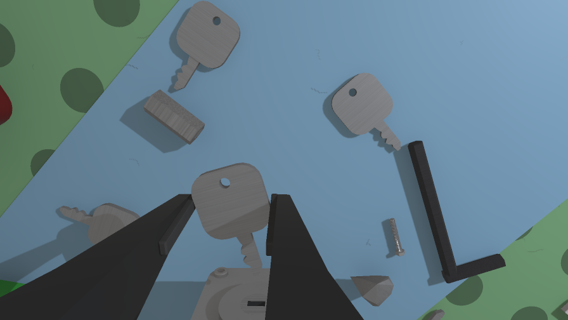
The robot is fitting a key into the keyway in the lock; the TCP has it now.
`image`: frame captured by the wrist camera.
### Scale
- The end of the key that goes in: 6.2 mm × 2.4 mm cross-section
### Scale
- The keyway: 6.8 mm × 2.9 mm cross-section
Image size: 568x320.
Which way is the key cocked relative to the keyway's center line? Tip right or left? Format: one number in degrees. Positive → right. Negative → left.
16
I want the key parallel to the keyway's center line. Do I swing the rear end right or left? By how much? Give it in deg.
Right, 16°
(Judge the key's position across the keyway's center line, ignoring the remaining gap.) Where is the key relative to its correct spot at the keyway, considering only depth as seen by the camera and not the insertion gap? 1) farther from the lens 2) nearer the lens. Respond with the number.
1
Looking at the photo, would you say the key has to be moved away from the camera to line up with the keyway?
No
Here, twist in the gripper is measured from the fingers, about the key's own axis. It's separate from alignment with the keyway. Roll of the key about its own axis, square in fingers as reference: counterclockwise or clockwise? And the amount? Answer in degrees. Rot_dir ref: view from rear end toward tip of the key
0°
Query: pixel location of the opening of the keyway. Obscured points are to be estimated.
[256, 303]
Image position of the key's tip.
[256, 274]
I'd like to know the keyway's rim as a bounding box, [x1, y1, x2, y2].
[247, 301, 265, 306]
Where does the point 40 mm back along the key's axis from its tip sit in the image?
[224, 179]
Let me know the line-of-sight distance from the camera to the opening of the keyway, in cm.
13.5 cm
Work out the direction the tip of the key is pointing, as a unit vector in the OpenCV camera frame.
[0.27, 0.94, 0.22]
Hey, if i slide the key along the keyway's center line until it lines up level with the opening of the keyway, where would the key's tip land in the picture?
[257, 296]
